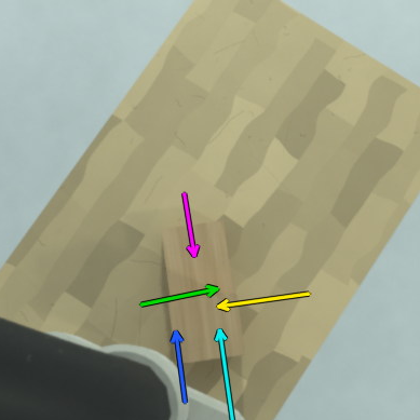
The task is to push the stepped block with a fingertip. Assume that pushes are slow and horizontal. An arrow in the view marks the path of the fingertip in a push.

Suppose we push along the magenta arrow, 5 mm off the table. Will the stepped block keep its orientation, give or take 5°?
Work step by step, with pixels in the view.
The push goes from [184, 193] to [194, 255].
In the view, it goes mostly down.
The center of mass is at [203, 309].
The push's line passes through the center of mass.
Pushing down, through the center of mass, slides it with almost no turn.
Answer: Yes.
